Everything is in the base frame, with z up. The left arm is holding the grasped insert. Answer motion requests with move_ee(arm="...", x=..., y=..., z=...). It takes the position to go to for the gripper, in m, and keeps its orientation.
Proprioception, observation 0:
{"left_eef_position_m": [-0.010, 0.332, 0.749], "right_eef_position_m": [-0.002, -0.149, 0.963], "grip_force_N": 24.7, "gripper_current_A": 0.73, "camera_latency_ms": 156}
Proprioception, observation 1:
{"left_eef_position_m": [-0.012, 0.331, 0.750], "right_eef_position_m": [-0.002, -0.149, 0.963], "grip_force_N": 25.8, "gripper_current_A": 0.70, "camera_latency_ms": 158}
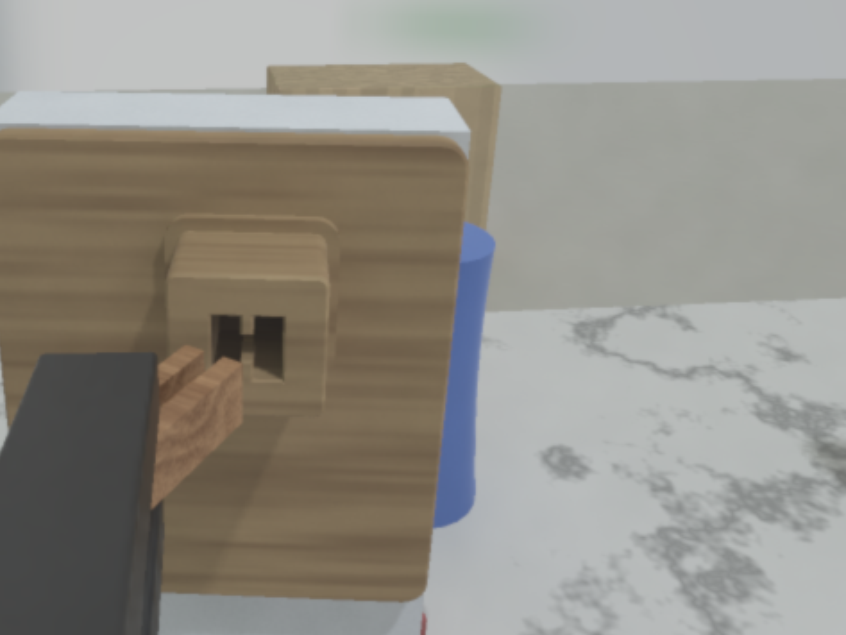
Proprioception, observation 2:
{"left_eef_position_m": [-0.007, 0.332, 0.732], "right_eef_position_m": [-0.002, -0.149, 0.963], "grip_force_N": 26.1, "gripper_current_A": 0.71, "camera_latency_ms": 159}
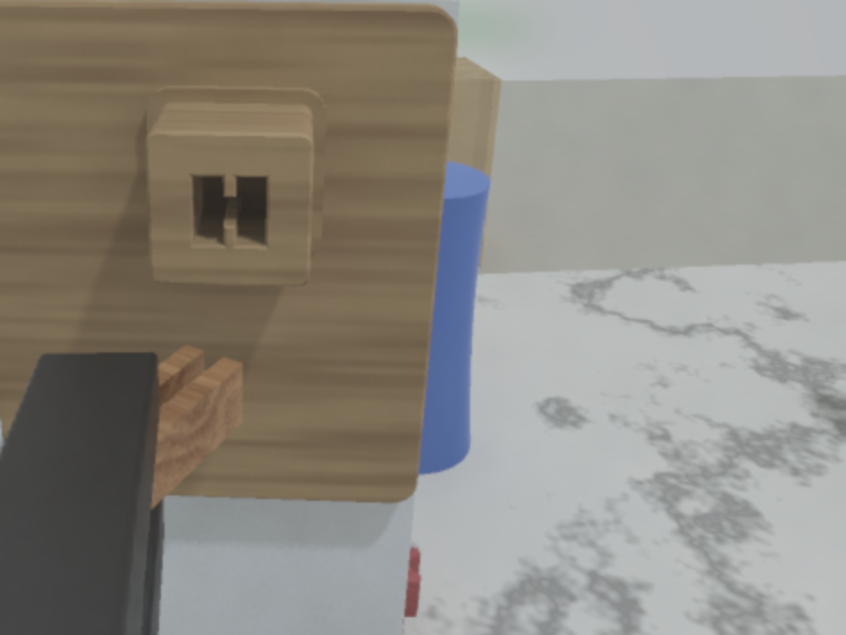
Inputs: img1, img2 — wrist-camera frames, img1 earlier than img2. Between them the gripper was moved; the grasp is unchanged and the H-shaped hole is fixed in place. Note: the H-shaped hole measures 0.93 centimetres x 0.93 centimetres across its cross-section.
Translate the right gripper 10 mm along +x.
move_ee(arm="right", x=0.008, y=-0.149, z=0.963)
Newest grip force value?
26.1 N
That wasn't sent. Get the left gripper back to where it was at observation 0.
move_ee(arm="left", x=-0.010, y=0.332, z=0.749)
